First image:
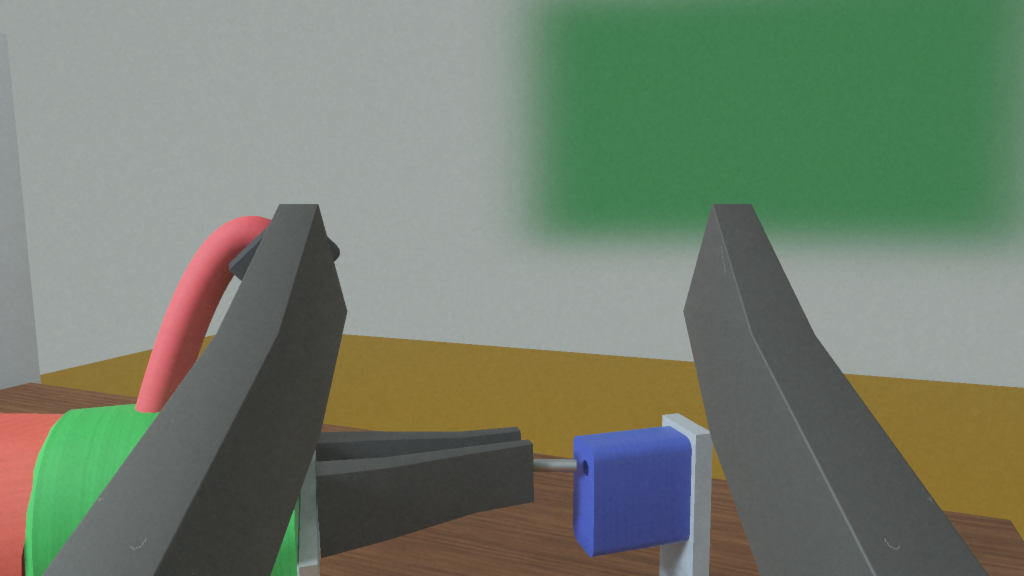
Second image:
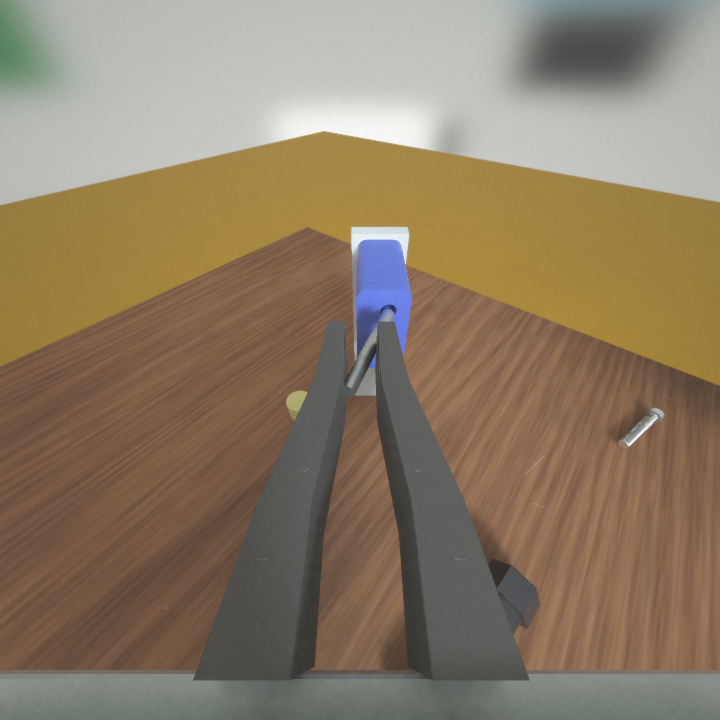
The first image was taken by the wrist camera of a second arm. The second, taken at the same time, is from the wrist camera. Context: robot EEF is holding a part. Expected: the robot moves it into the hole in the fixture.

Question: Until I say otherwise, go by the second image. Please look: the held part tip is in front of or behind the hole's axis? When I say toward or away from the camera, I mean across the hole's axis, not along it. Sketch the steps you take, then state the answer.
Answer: The second image: leading end at [388, 314], hole at [388, 311]
The first image: leading end at [576, 465], hole at [585, 468]
Let g be the gap along the axis, d the offset away from the second image's camera, and s the offset to the right in the second image
s ≈ -0.2 mm
In the second image it looks 1.1 mm out along the axis: 0.61 g + 0.79 d = 1.1
In the first image it looks 3.3 mm out along the axis: 0.94 g + 0.09 d - 0.34 s = 3.3
Solving: g = 3.6 mm, d = -1.4 mm
=> In front
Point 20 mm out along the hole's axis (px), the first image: [536, 474]
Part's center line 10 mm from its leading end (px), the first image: [550, 465]
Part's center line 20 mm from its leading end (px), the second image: [370, 348]
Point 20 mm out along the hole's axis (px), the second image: [392, 345]
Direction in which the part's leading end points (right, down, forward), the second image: [0.37, -0.68, 0.63]
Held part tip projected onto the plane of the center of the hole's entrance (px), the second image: [387, 308]
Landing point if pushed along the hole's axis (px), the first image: [584, 464]
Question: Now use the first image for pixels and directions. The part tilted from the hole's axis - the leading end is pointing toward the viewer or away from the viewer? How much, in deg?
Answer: 20 degrees toward
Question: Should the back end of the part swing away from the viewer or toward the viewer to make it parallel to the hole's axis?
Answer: Toward
